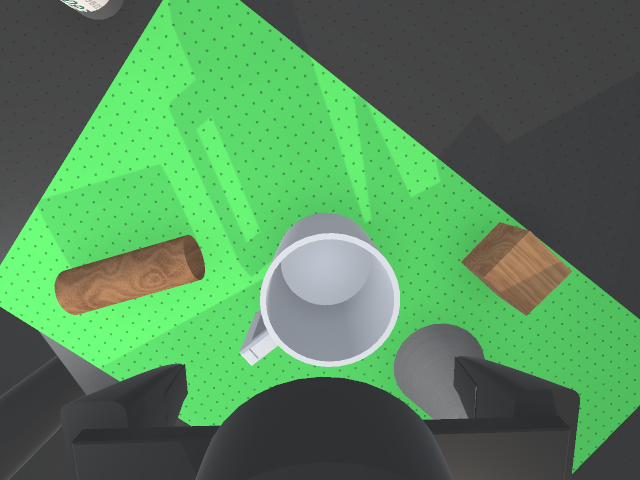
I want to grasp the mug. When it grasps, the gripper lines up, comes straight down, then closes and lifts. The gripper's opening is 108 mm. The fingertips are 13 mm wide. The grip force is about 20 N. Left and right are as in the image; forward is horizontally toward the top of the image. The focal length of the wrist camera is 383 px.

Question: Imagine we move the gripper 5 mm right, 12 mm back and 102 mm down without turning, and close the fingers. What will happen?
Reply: It's held firmly, and lifts cleanly.

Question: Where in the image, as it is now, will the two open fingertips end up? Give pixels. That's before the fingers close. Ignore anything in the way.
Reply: [246, 312] and [406, 307]
